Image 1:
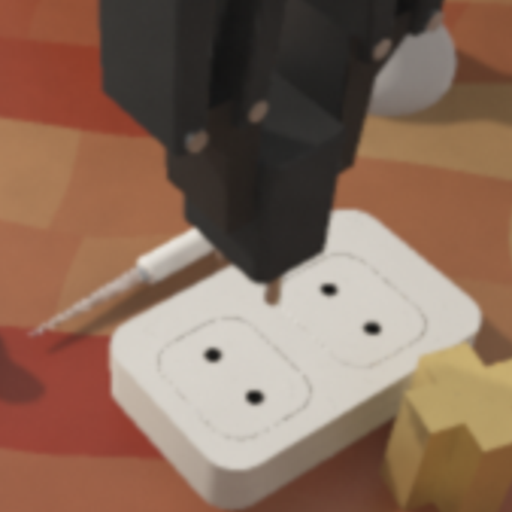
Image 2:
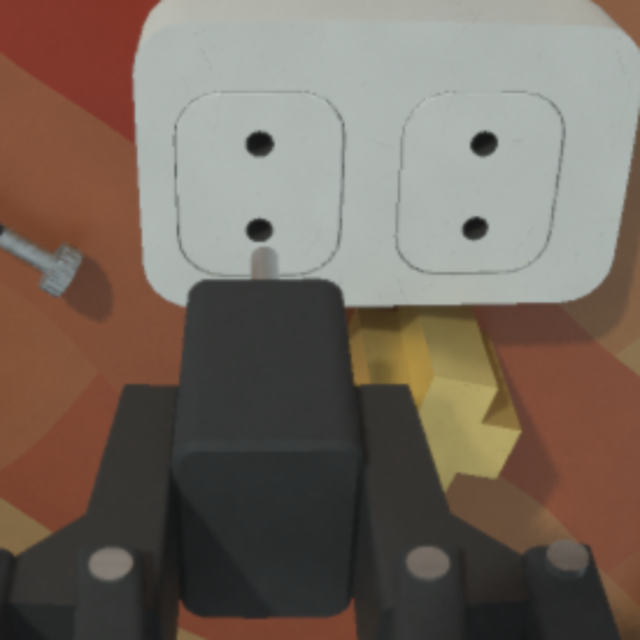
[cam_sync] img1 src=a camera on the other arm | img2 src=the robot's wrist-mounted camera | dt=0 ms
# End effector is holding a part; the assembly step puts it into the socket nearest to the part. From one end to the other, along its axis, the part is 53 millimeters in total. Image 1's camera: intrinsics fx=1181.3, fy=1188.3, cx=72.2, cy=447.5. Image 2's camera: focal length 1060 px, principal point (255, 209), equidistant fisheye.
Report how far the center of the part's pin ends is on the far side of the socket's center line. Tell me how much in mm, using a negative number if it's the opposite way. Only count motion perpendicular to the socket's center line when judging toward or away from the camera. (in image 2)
1.0
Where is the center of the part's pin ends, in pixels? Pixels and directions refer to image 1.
(248, 278)
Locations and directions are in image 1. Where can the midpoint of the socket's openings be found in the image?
(233, 375)
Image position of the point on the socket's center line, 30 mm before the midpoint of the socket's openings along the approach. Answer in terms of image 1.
(242, 303)
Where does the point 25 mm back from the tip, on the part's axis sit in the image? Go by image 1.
(256, 206)
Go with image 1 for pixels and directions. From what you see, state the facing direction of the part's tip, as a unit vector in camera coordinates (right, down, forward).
[0.05, 0.58, 0.81]
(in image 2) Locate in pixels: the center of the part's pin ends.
(264, 306)
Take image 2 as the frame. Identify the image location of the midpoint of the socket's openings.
(259, 188)
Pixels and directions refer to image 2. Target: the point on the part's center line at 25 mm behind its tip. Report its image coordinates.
(265, 401)
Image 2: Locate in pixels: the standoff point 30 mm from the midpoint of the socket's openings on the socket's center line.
(262, 268)
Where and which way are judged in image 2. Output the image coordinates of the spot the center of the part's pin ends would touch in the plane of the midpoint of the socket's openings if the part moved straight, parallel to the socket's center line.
(260, 192)
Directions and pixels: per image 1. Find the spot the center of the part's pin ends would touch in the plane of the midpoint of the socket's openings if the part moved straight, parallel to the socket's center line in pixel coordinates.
(236, 377)
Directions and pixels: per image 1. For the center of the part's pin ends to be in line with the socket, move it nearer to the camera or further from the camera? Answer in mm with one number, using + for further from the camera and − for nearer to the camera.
0.7
